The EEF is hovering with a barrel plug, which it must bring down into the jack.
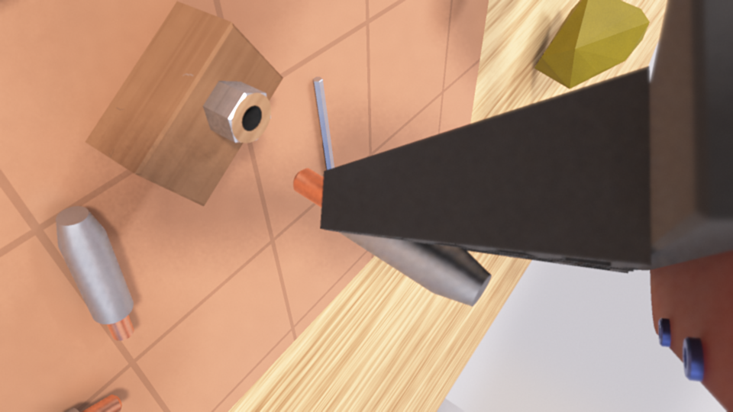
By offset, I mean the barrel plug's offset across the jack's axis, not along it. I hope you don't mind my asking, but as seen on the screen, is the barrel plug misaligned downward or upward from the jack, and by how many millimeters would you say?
Downward, 6.7 mm
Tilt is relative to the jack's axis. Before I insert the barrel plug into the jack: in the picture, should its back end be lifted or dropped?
Lifted
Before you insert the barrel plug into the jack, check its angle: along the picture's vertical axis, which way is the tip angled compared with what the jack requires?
Up
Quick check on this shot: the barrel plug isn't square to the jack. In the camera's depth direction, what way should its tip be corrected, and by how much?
Away from the camera, 3°
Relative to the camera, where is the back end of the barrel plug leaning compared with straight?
Away from the camera
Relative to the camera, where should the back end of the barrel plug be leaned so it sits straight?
Toward the camera
